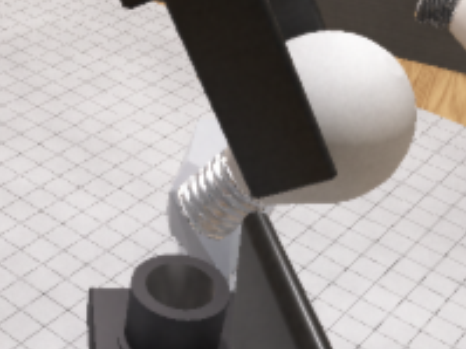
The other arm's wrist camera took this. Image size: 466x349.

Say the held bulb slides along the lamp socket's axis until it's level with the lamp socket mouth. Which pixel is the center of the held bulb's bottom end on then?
(188, 288)
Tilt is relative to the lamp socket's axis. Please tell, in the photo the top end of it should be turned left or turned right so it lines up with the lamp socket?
left
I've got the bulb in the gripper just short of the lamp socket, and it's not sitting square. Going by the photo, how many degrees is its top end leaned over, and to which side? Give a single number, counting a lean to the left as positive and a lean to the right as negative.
-34°
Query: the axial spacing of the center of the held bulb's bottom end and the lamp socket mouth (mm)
25 mm
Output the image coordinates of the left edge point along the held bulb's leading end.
(178, 193)
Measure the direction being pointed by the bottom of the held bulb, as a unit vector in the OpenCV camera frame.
[-0.56, 0.50, 0.66]
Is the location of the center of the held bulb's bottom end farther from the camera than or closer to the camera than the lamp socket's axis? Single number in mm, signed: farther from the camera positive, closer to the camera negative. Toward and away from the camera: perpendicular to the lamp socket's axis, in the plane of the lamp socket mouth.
0
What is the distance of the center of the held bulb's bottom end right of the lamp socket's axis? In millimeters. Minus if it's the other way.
+2
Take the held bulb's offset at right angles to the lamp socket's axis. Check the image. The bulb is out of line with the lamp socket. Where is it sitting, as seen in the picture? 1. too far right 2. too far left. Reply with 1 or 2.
1
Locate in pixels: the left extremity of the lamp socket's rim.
(145, 279)
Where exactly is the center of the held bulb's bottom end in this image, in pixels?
(203, 211)
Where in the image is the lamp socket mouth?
(180, 285)
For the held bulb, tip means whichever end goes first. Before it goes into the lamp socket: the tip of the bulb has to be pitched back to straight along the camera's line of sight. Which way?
Toward the lens
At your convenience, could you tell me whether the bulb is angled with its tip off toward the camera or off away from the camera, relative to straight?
Away
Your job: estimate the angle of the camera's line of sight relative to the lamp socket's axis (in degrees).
49°
